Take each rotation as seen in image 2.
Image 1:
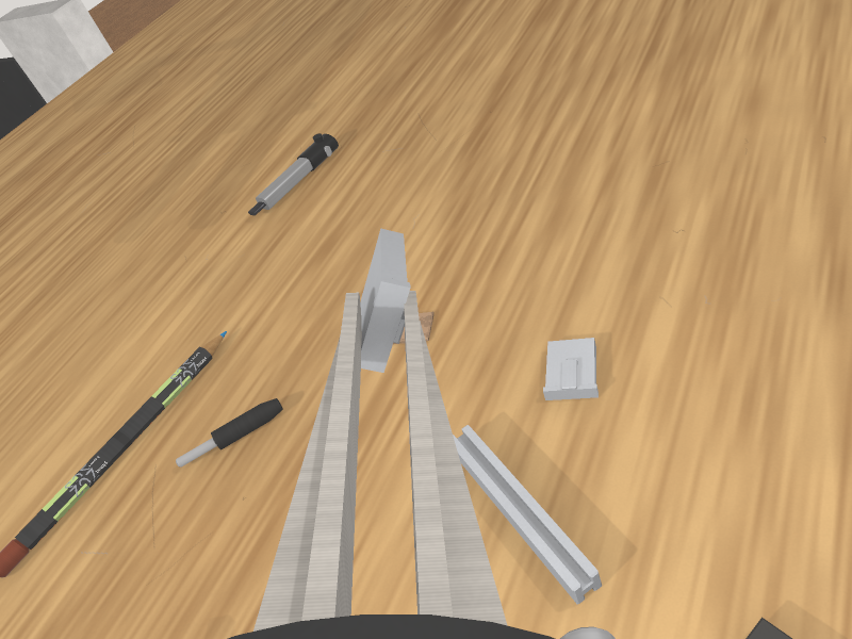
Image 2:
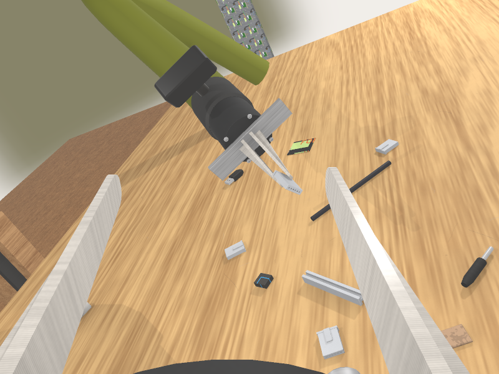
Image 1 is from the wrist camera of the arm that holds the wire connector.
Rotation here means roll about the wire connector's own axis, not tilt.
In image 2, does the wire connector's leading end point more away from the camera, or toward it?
toward
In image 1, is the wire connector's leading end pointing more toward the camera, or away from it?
away
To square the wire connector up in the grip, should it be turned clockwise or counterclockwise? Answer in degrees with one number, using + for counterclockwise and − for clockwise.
-17
